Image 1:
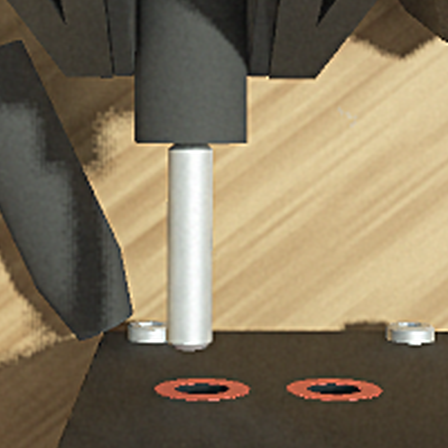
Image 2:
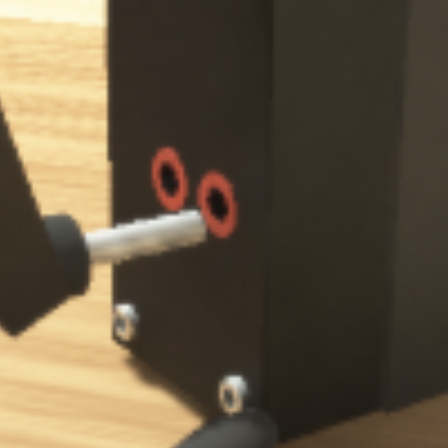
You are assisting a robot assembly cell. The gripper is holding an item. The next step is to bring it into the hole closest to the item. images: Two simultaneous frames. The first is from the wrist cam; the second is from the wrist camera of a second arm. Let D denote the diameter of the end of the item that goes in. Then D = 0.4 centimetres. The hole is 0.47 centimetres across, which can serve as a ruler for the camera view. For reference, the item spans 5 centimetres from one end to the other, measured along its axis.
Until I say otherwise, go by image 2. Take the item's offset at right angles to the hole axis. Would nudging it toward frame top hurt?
No
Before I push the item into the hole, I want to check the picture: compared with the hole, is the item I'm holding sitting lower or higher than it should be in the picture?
lower
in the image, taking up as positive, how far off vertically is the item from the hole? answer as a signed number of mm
-2.1 mm
